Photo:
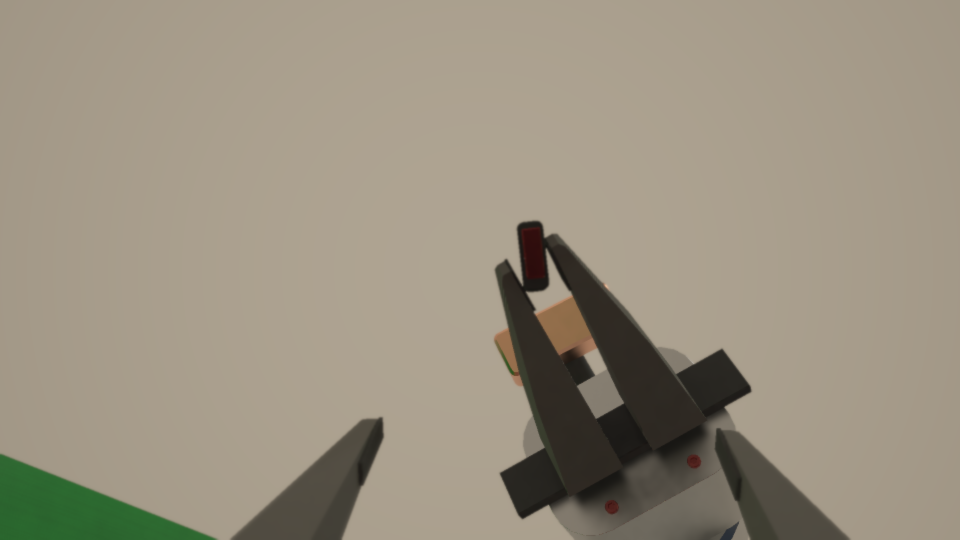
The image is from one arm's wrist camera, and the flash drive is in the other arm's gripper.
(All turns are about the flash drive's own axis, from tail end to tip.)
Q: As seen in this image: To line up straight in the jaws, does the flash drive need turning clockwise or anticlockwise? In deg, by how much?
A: 23 deg anticlockwise
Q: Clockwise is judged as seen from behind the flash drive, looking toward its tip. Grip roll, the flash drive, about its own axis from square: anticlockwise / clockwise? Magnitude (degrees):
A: 23 deg anticlockwise
